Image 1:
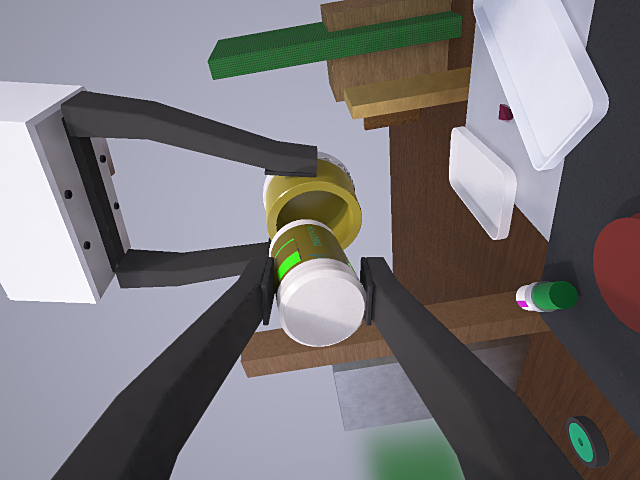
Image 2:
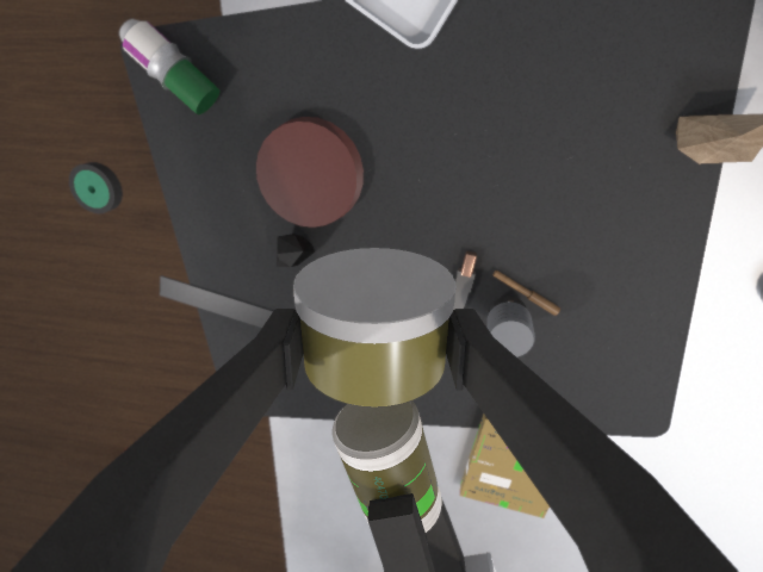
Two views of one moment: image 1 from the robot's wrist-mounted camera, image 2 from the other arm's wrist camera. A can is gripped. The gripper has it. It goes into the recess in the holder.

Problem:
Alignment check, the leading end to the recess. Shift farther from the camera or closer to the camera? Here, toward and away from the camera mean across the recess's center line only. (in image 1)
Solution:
Farther
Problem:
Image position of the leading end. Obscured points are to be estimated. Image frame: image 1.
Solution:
(303, 250)
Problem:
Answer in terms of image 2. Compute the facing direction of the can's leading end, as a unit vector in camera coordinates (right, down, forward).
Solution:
[-0.24, -0.84, -0.49]
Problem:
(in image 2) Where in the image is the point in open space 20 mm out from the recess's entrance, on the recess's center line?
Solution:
(374, 397)
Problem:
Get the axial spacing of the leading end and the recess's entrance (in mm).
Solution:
23.2 mm
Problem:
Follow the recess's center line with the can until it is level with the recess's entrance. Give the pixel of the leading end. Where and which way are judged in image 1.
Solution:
(299, 224)
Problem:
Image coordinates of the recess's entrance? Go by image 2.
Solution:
(374, 359)
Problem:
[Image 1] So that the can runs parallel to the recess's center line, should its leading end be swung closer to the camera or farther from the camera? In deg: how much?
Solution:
Closer, 13 deg
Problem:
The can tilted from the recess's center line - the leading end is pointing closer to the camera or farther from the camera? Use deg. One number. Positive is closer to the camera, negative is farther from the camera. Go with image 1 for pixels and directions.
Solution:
-13
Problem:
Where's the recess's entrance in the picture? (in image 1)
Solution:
(315, 224)
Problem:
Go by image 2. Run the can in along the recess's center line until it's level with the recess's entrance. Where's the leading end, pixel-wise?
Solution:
(373, 373)
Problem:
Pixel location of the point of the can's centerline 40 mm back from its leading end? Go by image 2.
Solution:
(395, 480)
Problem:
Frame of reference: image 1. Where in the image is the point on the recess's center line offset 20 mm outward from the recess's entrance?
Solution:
(319, 245)
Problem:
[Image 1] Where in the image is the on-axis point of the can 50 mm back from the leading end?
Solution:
(320, 300)
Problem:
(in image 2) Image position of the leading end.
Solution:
(373, 418)
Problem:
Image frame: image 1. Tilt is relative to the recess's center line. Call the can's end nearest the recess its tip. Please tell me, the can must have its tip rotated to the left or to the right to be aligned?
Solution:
To the right.
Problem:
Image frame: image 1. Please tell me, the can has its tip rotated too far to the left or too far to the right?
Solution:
Too far to the left.
